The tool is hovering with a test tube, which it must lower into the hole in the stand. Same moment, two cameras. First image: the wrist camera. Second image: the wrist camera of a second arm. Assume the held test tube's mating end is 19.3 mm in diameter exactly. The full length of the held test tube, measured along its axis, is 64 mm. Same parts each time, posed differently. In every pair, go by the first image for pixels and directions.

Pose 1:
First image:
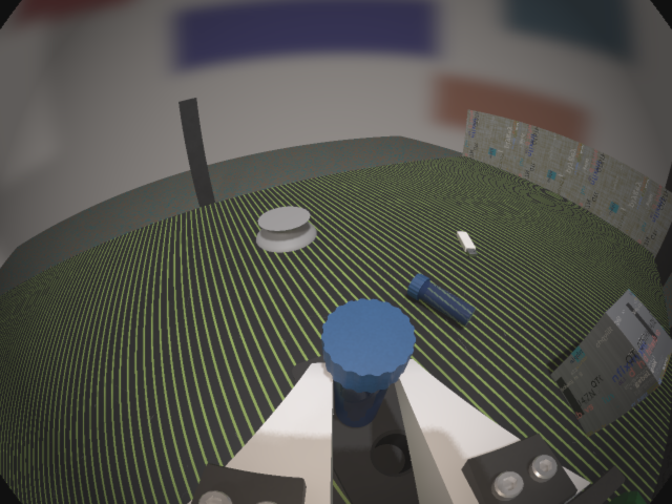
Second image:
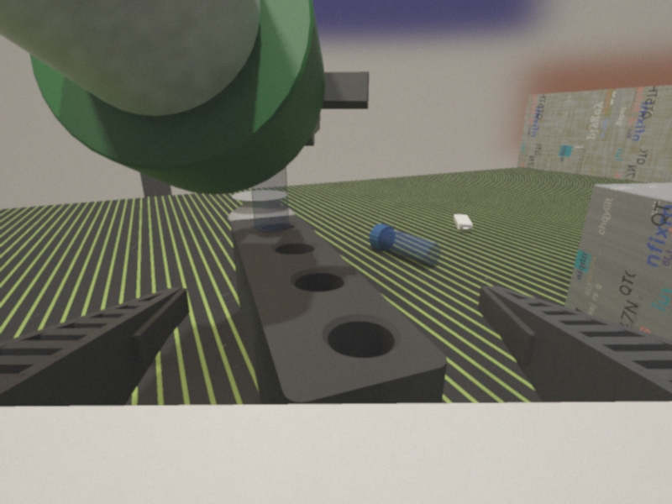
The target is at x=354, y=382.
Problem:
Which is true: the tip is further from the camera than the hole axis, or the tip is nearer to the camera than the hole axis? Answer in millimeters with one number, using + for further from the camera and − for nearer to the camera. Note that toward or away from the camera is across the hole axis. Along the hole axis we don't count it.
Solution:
-15.5

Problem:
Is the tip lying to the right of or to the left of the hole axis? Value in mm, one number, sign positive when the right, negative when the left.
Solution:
2.5

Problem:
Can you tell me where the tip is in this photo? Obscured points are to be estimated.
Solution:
x=356, y=408

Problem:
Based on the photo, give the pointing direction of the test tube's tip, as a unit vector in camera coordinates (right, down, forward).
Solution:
[0.01, 0.80, 0.60]

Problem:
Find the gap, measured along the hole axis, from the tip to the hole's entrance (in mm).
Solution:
3.0

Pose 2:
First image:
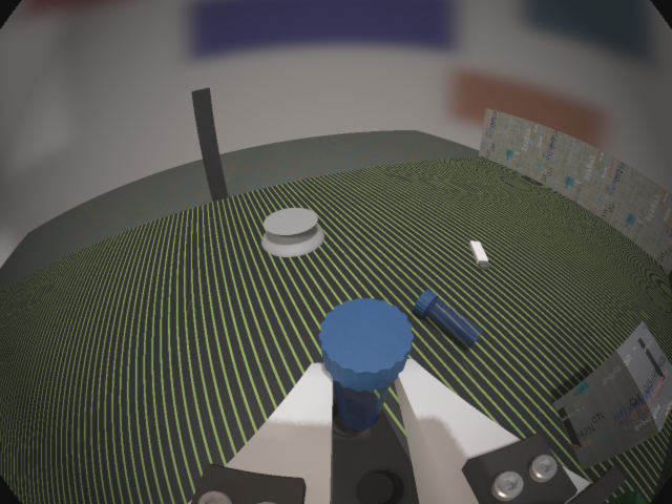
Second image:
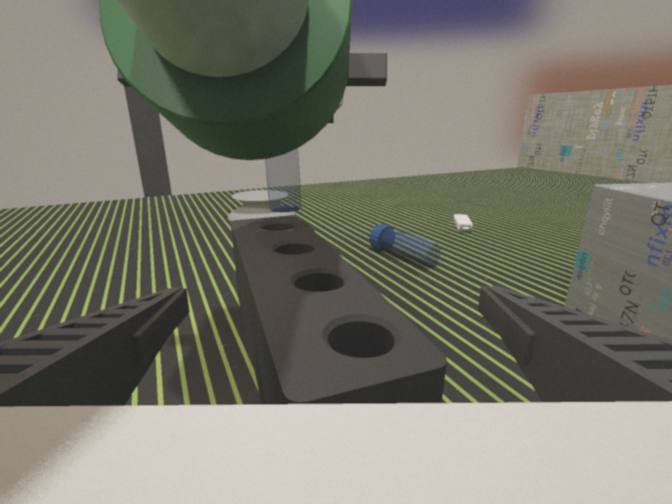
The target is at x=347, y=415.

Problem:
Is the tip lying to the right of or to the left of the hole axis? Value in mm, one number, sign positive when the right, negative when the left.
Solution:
5.1

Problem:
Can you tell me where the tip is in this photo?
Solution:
x=359, y=410

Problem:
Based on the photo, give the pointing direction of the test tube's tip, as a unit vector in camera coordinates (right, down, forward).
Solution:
[0.05, 0.81, 0.58]

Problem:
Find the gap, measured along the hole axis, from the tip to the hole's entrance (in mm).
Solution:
9.8

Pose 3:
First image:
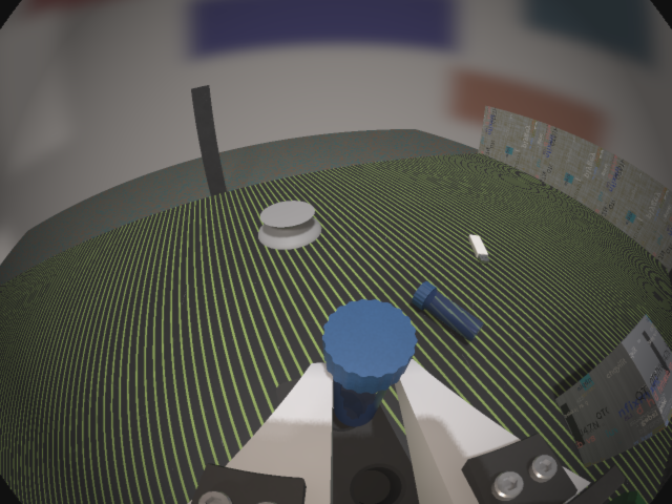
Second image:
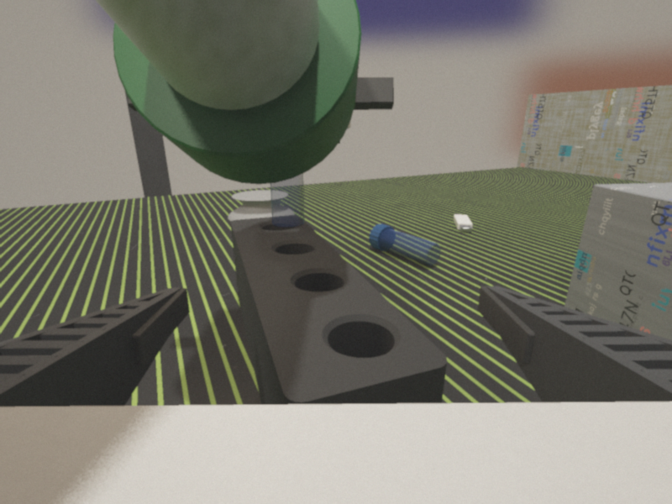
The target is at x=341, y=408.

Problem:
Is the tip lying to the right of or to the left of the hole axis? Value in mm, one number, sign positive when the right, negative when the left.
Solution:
6.2

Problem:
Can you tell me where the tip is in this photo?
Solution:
x=354, y=407

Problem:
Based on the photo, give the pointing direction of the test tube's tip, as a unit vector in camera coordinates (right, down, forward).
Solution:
[0.00, 0.79, 0.61]

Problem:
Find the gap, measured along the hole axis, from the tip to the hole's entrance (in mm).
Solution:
0.9

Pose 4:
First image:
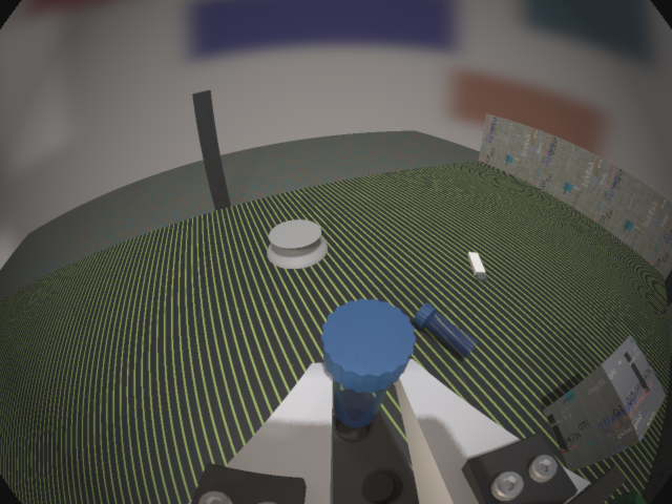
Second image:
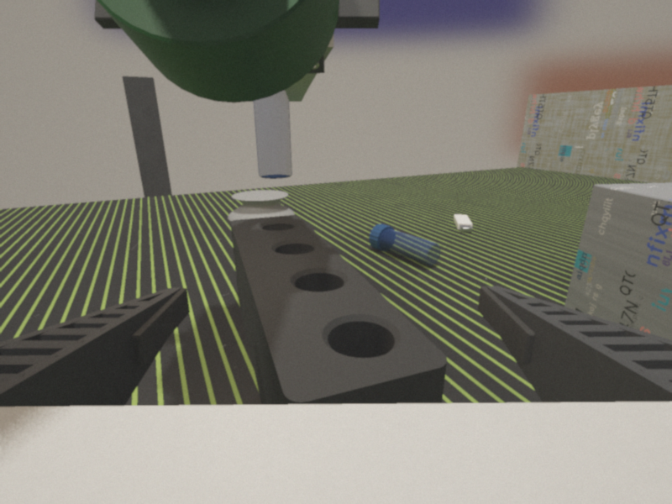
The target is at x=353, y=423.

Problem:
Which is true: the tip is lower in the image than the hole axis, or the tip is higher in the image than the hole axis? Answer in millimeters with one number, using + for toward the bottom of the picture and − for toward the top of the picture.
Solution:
0.0

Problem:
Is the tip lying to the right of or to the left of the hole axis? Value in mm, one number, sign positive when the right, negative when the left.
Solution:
0.0

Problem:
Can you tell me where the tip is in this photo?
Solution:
x=356, y=408

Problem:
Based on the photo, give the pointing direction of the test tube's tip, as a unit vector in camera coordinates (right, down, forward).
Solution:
[0.01, 0.80, 0.60]

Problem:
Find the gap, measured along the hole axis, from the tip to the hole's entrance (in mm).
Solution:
29.3

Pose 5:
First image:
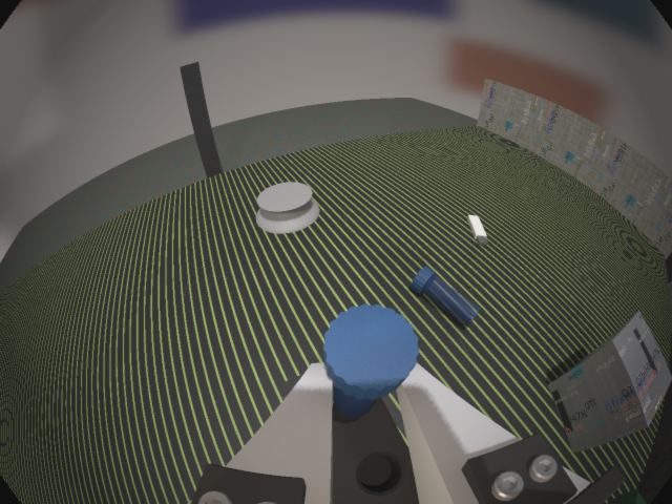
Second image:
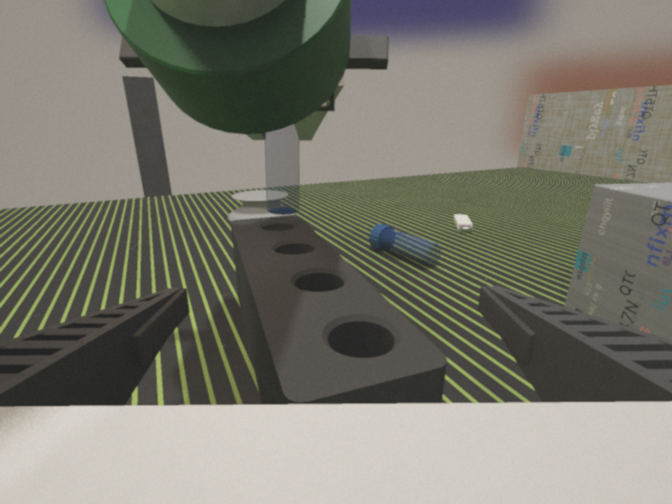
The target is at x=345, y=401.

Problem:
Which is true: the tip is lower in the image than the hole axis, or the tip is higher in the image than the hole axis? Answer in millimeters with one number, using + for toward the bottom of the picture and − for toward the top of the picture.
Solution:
0.5

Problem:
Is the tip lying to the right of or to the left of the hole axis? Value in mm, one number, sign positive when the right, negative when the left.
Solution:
3.4

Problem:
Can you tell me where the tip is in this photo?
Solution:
x=353, y=398

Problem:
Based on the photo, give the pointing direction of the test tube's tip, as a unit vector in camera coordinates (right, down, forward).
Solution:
[-0.01, 0.71, 0.70]

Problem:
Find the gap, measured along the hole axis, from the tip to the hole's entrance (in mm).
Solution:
8.8
